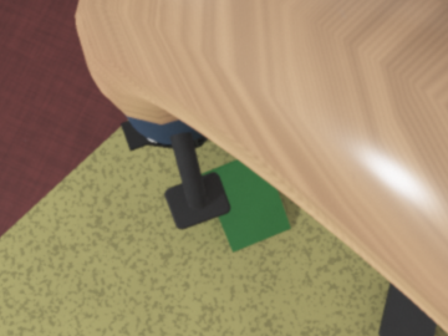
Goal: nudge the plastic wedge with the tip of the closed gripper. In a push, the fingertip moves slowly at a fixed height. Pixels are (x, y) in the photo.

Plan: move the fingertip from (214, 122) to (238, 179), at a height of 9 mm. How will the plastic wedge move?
It slides along with almost no turn.
